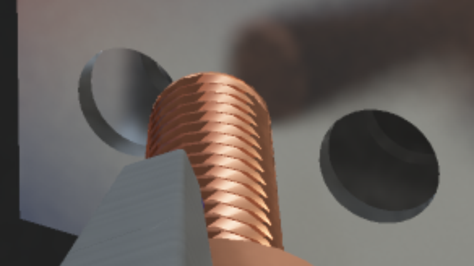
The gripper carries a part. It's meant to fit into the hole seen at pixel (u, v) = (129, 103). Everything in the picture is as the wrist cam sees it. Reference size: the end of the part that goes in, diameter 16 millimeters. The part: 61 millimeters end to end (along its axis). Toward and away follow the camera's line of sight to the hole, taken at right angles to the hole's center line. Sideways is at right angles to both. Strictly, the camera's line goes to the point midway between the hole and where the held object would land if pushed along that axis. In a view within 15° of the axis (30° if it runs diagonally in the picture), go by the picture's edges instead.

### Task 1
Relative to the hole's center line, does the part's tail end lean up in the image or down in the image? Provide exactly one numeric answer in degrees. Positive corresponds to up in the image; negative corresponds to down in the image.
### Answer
-19.4

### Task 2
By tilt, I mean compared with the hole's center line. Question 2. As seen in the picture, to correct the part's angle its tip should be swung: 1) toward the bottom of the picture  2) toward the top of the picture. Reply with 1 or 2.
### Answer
1

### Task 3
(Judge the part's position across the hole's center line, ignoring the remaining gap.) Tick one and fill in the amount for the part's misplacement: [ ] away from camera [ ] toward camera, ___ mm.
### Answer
Toward camera, 14.1 mm

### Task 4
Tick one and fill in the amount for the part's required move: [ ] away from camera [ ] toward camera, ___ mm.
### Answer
Away from camera, 14.1 mm

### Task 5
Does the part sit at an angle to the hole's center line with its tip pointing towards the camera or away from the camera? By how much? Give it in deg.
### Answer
15.8° away

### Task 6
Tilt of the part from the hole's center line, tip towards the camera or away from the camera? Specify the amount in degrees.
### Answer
15.8° away
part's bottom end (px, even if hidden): [209, 123]
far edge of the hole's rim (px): [95, 133]
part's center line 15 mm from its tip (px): [209, 183]
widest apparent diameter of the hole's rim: 117 px
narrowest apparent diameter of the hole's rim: 94 px
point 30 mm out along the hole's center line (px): [11, 196]
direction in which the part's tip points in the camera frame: [-0.05, -0.47, 0.88]
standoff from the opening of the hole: 8.7 mm
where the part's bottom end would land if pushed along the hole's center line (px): [236, 98]
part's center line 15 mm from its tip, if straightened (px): [156, 172]
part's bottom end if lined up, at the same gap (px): [98, 127]
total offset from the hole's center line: 16.8 mm
